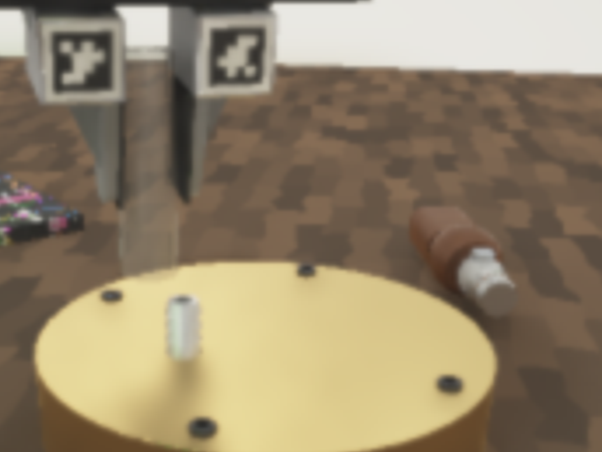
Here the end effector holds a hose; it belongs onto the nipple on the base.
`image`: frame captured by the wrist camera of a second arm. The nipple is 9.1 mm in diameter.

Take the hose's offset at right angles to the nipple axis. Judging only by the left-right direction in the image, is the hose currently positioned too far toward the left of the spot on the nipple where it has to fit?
Yes
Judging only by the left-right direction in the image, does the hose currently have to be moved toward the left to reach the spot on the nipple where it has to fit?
No
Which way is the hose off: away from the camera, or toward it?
away
